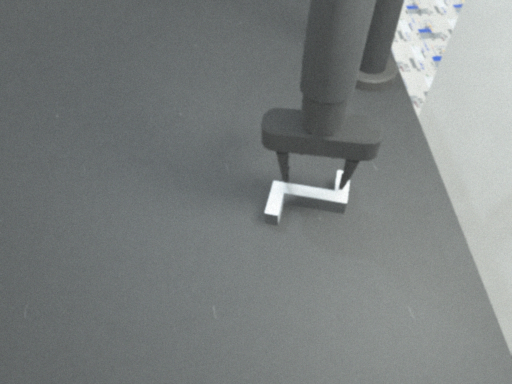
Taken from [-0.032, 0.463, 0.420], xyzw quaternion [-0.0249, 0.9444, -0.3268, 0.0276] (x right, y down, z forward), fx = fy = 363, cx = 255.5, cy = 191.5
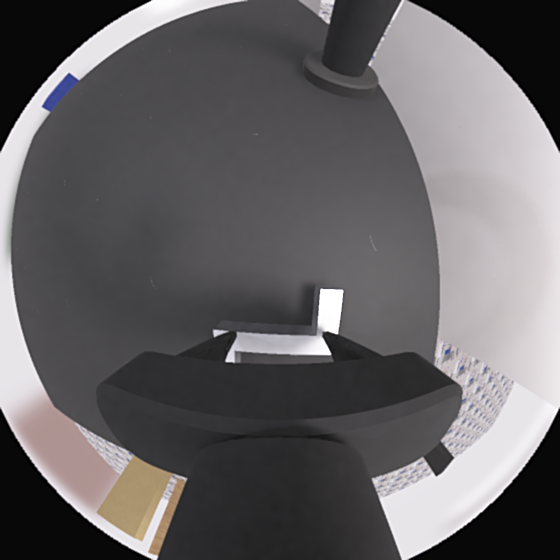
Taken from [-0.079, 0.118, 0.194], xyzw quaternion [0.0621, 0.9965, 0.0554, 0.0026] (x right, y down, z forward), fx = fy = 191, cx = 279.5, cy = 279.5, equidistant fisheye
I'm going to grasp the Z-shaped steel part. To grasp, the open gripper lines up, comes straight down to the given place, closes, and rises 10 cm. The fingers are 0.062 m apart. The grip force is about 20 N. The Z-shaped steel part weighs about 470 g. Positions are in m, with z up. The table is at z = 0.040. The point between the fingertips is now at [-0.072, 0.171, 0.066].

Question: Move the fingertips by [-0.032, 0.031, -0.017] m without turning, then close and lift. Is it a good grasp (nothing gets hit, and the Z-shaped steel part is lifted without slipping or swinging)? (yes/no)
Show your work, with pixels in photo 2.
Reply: Open fingertips: [284, 356] and [354, 352]
Their height above the table: 0.009 m
Way in: clear.
Between the pads: nothing. They close 0.006 m to the side of it.
Answer: no
